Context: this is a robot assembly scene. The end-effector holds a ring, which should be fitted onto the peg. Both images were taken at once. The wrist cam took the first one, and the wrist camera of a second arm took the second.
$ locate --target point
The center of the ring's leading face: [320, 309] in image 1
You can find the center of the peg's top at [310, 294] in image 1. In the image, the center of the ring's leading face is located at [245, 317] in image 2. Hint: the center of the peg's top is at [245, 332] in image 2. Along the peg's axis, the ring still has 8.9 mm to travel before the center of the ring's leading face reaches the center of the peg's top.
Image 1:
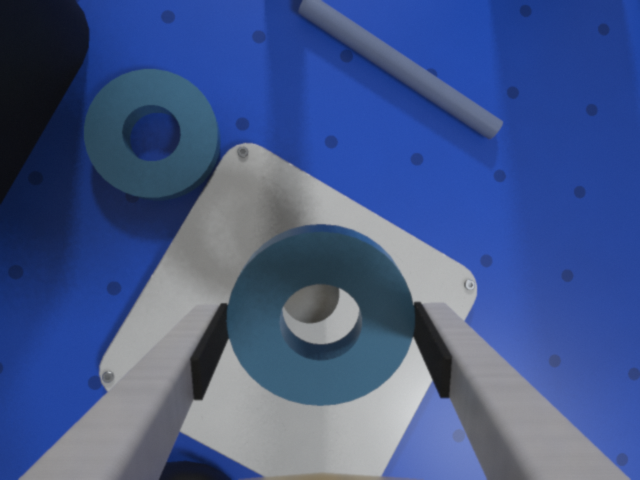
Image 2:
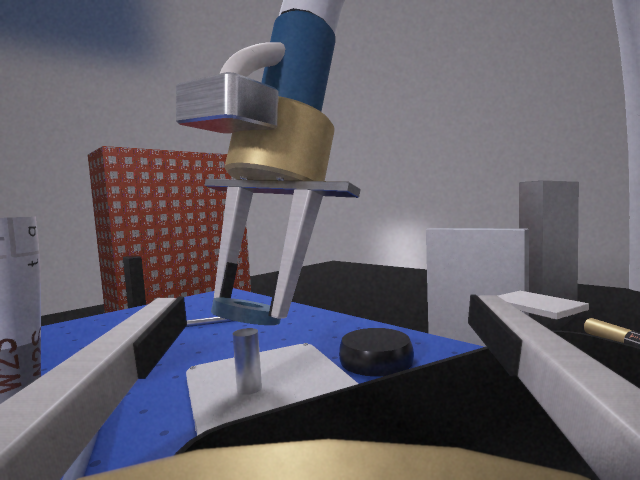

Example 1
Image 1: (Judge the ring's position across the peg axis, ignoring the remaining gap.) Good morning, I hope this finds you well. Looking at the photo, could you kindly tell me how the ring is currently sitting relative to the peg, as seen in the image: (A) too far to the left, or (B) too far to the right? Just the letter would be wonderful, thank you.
B
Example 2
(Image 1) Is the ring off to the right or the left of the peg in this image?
The right
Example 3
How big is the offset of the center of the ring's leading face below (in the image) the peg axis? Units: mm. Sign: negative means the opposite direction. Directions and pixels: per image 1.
3.3
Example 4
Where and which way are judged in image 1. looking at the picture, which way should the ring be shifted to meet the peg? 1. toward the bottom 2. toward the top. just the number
2
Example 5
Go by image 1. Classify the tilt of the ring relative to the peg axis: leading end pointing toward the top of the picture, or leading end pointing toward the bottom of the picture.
Up
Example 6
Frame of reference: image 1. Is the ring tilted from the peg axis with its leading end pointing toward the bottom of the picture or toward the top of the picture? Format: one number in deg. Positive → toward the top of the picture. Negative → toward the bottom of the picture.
16
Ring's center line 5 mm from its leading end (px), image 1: [320, 316]
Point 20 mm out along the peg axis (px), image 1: [316, 301]
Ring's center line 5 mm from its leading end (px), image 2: [247, 310]
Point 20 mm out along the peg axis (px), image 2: [243, 302]
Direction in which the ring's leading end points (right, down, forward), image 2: [-0.19, 0.98, -0.08]
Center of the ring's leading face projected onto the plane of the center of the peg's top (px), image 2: [246, 330]
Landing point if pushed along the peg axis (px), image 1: [317, 305]
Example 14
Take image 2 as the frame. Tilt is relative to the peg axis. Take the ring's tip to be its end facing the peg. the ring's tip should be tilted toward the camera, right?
no
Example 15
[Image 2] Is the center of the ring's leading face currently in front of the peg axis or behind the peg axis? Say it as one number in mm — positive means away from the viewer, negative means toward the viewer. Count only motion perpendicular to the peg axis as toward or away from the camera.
3.7
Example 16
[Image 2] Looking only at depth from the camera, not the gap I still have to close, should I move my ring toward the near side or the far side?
Toward the near side.
